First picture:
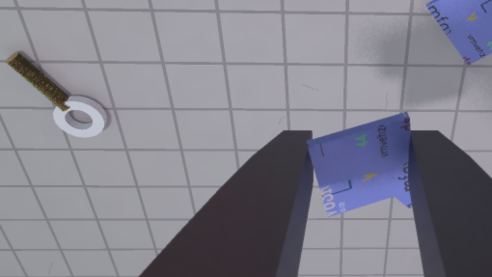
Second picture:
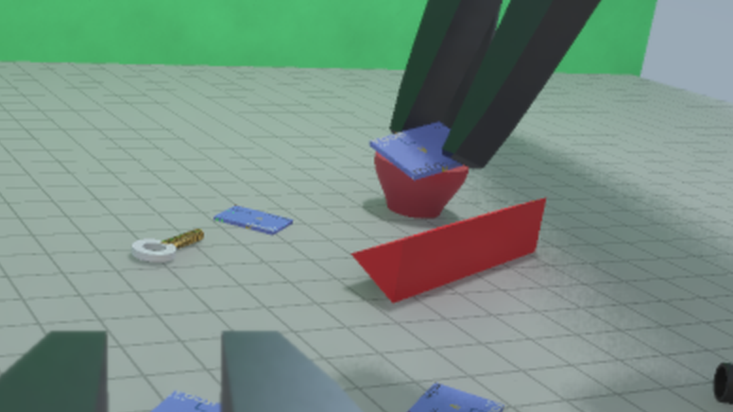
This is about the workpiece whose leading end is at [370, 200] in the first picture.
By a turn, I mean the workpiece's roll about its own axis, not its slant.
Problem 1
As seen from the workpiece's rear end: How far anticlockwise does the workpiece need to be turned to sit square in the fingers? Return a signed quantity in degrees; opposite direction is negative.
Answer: -16
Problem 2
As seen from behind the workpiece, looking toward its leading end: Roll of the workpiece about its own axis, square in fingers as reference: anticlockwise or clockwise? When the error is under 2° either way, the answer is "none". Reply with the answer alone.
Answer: anticlockwise
